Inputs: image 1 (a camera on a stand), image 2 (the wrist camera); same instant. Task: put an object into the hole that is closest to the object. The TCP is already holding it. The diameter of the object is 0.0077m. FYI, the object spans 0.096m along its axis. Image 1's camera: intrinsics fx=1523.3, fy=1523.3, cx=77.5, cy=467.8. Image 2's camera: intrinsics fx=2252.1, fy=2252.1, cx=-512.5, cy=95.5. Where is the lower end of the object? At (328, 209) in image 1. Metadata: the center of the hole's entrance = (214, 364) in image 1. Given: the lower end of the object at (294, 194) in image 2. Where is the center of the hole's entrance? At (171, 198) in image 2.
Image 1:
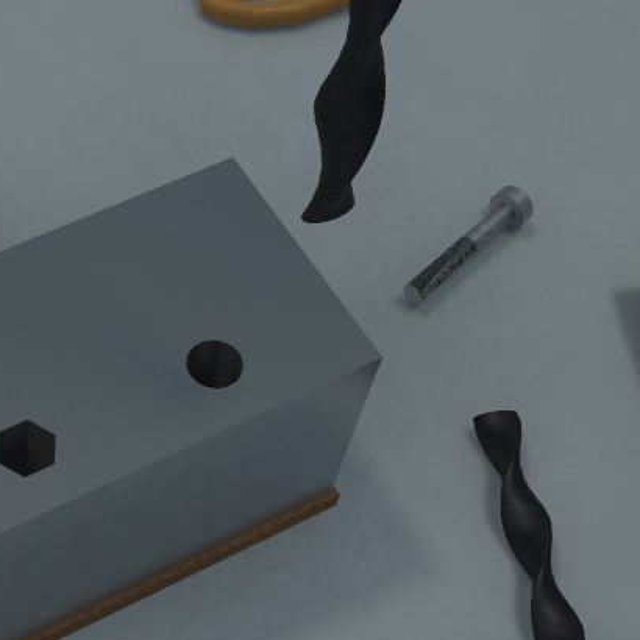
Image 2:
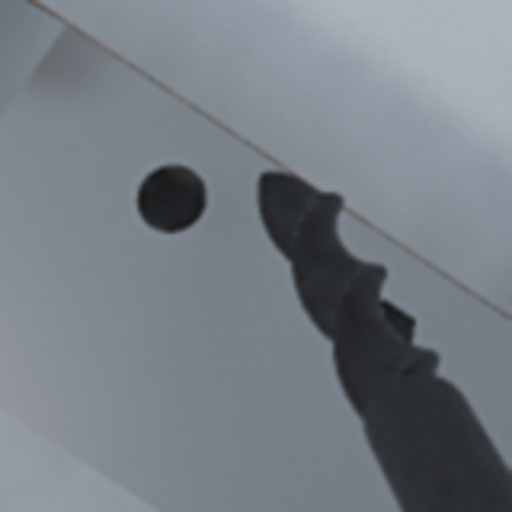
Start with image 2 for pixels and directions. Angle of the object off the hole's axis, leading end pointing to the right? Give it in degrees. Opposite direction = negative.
9.9
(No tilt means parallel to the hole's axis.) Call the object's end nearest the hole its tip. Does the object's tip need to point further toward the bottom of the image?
Yes
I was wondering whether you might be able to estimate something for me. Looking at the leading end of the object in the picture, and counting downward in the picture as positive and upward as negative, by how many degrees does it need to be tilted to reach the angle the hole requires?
+5.7°
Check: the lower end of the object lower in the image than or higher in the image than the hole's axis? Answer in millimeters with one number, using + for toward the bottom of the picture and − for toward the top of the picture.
-9.5
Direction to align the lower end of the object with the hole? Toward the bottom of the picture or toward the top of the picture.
down
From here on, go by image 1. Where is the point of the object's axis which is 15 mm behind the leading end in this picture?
(349, 104)
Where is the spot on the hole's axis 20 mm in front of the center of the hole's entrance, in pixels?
(232, 280)
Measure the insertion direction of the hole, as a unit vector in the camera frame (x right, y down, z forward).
[-0.04, 0.49, 0.87]
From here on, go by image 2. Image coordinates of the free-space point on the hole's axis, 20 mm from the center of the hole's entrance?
(228, 241)
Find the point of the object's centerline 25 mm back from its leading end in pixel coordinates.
(343, 285)
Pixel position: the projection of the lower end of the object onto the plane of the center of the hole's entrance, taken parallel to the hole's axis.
(170, 117)
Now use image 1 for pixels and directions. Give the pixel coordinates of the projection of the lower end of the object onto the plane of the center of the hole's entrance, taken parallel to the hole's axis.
(277, 388)
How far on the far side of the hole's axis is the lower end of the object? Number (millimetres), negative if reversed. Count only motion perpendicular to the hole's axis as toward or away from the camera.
-1.6
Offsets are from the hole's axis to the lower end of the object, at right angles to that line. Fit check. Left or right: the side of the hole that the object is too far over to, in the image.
Right
